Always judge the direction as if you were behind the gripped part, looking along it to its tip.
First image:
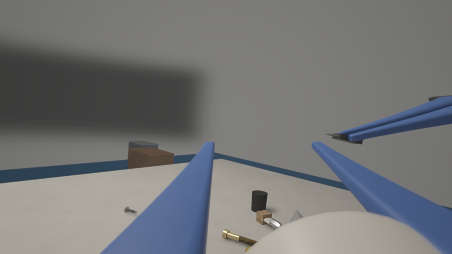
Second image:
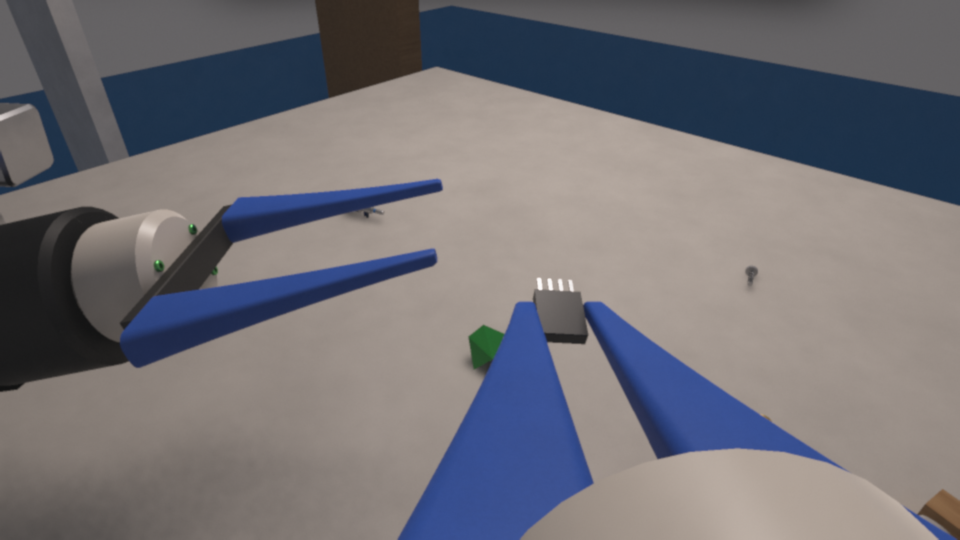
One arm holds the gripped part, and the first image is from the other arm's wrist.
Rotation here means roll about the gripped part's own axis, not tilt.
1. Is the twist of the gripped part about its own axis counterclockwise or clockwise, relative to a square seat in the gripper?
Clockwise
